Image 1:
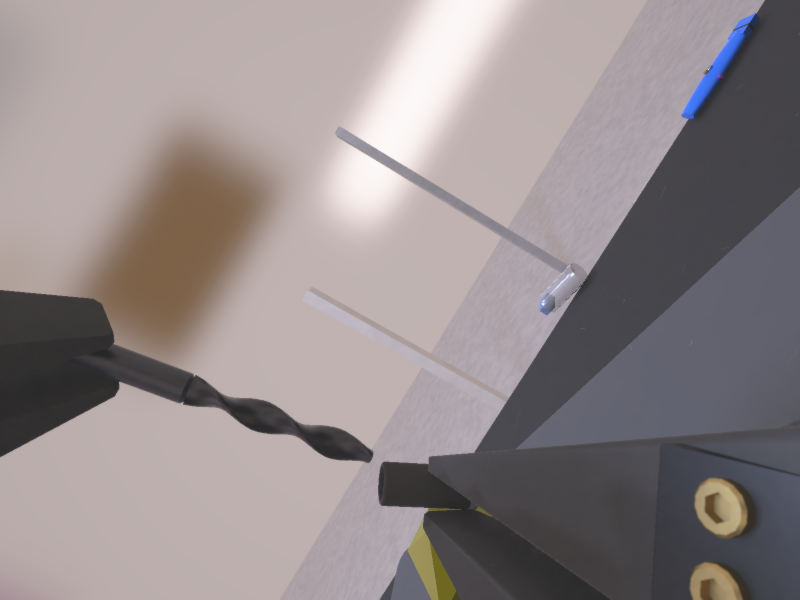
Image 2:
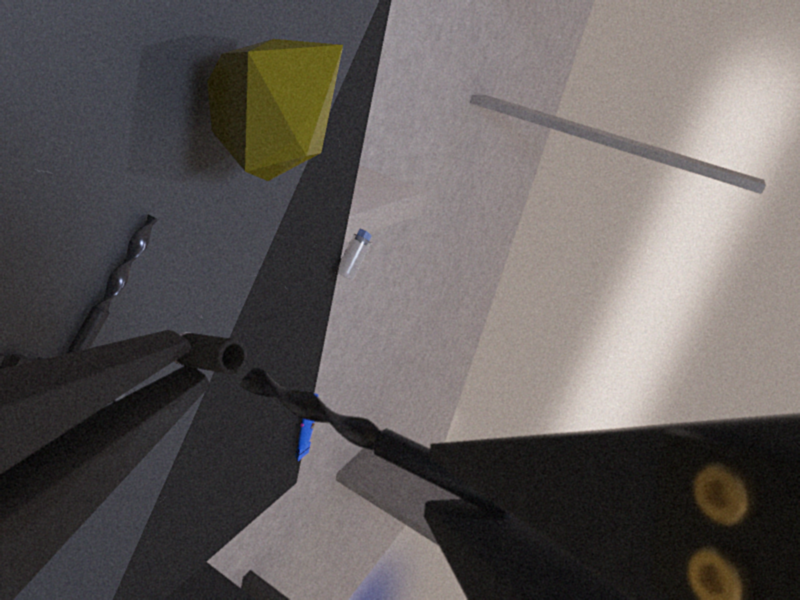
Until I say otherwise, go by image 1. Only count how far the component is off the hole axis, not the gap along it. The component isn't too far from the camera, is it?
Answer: No, it isn't.
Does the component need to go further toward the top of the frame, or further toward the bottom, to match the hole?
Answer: Further toward the bottom
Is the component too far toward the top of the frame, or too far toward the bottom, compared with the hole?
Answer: Too far toward the top
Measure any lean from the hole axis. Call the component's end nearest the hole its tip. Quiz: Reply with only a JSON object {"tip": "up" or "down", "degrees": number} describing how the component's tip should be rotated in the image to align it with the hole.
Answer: {"tip": "up", "degrees": 16}
